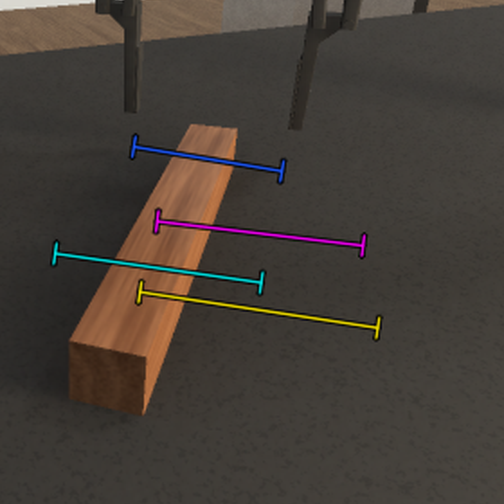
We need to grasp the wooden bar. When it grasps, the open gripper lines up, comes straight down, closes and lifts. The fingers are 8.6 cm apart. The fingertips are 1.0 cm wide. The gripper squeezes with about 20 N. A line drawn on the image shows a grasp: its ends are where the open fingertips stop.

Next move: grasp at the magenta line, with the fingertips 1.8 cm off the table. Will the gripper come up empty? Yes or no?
Yes
